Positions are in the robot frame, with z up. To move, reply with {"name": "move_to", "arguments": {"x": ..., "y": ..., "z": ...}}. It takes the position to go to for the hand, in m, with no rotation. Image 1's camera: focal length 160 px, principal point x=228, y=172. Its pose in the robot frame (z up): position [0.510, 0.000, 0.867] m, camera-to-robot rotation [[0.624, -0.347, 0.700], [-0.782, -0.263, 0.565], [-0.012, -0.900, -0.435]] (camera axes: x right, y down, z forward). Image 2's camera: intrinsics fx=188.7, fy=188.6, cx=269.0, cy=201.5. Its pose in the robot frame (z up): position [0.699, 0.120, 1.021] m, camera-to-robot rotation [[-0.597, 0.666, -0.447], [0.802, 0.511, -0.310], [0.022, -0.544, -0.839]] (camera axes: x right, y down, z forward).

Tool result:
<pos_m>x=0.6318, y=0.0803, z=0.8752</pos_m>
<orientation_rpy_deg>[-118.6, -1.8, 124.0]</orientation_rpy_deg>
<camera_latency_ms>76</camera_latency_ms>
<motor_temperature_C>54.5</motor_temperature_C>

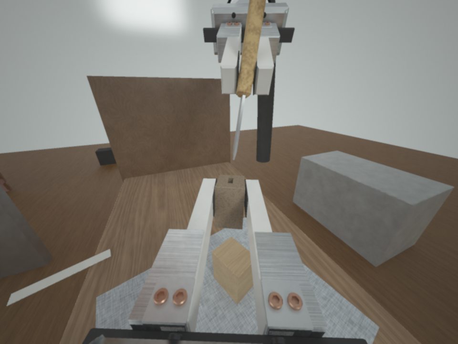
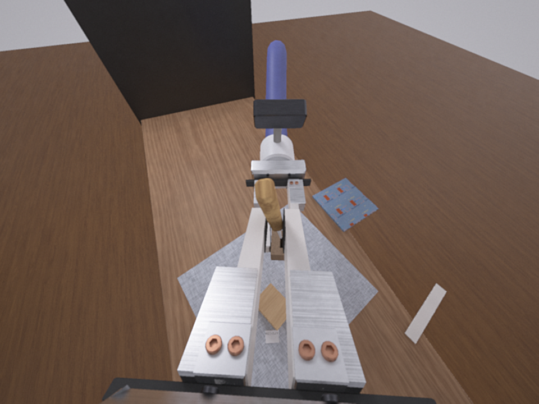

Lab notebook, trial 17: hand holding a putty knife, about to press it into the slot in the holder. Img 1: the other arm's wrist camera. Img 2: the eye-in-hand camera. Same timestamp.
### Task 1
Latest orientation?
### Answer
[-118.6, -1.8, 124.0]
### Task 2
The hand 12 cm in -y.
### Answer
{"name": "move_to", "arguments": {"x": 0.6318, "y": -0.0397, "z": 0.8752}}
